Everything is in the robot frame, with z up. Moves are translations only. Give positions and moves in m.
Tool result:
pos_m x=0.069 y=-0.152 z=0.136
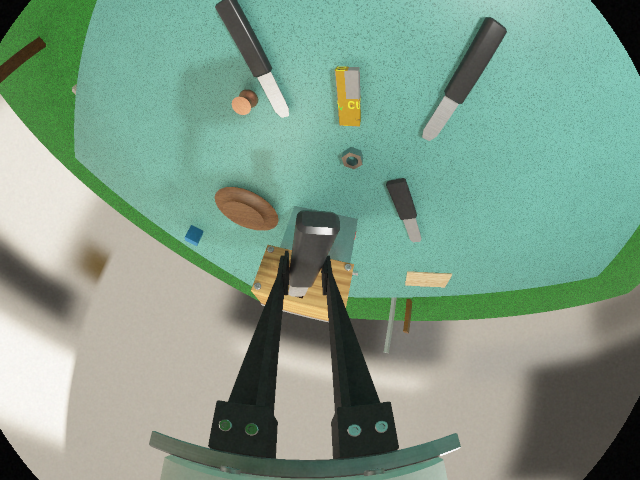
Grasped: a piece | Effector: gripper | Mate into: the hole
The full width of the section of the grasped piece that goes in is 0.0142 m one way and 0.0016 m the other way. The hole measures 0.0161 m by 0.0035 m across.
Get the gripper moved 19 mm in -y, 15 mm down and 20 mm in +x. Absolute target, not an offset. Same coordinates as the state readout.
x=0.089 y=-0.171 z=0.121
